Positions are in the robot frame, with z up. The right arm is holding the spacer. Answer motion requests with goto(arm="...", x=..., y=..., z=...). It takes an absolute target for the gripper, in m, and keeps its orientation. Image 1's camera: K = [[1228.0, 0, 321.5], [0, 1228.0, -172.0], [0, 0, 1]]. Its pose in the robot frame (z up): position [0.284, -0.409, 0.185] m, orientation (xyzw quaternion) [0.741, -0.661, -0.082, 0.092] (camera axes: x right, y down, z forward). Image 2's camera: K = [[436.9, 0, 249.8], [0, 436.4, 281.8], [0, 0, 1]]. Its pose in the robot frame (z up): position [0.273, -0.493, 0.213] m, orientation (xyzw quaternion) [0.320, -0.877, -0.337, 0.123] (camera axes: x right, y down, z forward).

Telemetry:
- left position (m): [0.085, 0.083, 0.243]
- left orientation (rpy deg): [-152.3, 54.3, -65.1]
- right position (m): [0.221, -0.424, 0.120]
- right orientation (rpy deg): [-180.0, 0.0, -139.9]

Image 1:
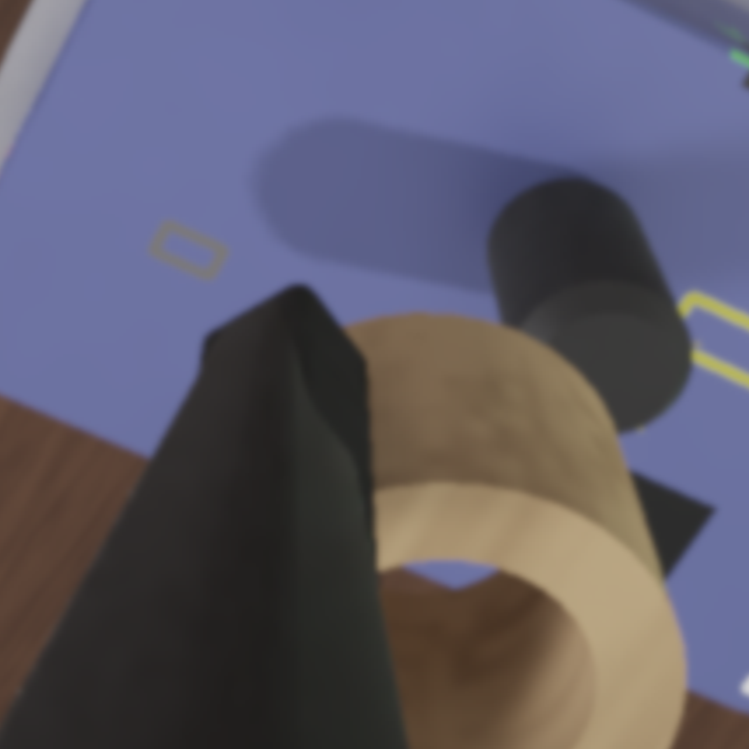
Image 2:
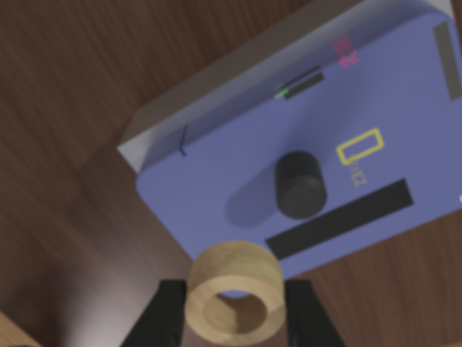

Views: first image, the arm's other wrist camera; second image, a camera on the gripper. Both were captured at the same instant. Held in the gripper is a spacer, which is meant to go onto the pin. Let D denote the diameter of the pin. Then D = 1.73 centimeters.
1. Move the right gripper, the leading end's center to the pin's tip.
goto(arm="right", x=0.211, y=-0.445, z=0.093)
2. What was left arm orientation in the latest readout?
[-152.3, 54.3, -65.1]
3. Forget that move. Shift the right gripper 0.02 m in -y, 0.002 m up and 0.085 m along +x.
goto(arm="right", x=0.306, y=-0.444, z=0.122)
